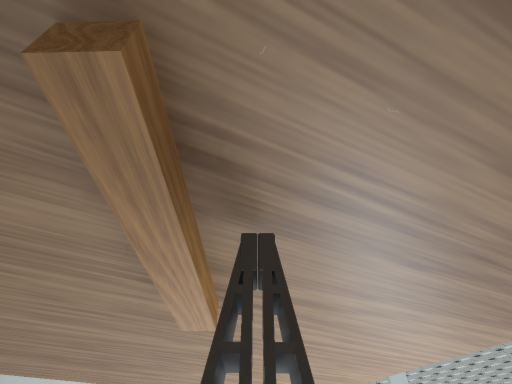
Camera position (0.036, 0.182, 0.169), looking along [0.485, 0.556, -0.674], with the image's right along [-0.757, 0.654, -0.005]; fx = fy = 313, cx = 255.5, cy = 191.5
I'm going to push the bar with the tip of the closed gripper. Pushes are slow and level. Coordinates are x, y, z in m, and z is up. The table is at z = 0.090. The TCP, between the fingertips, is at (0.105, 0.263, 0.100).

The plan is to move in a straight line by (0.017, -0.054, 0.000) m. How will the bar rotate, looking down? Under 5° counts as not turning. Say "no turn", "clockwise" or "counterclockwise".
counterclockwise

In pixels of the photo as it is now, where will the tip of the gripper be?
(111, 193)

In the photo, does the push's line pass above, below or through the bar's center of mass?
Above it

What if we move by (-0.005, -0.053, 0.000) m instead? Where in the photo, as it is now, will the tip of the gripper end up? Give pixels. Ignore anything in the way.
(155, 163)

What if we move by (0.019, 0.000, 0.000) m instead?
(223, 260)

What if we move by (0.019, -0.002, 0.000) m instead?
(221, 257)
